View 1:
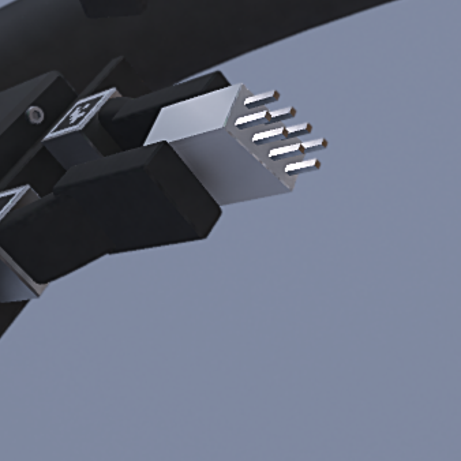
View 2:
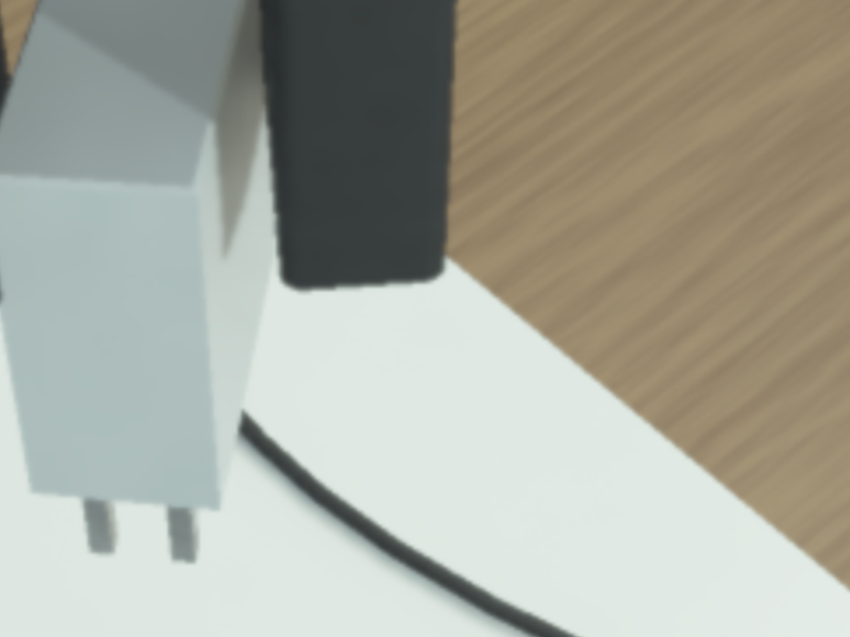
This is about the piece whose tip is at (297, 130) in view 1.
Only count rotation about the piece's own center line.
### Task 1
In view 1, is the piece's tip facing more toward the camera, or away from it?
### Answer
toward

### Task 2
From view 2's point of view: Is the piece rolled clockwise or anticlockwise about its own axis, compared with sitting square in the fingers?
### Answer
clockwise

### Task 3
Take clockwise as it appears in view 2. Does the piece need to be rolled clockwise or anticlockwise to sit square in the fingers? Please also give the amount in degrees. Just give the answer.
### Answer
11° anticlockwise
